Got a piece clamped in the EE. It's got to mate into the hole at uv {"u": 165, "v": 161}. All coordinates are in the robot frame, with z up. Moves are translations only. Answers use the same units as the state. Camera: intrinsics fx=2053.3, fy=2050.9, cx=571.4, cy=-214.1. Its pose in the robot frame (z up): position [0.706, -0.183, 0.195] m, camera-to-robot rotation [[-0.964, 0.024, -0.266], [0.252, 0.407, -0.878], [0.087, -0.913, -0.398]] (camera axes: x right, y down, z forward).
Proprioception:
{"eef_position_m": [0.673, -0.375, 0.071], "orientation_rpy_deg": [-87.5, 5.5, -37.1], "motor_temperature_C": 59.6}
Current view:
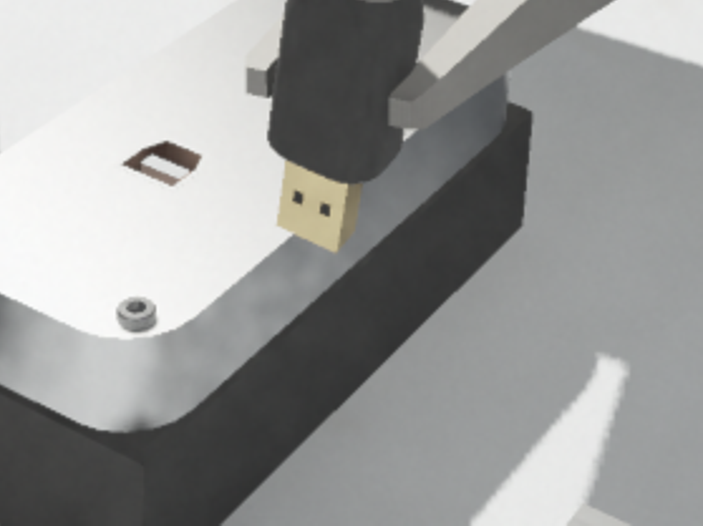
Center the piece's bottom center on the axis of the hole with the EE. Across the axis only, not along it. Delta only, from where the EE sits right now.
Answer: [0.015, -0.035, 0.000]

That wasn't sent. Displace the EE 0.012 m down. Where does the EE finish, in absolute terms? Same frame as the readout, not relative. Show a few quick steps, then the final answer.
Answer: Now at [0.673, -0.375, 0.071]
Move by [0.000, 0.000, -0.012]
x: 0.673 + 0.000 = 0.673
y: -0.375 + 0.000 = -0.375
z: 0.071 - 0.012 = 0.059
=> [0.673, -0.375, 0.059]
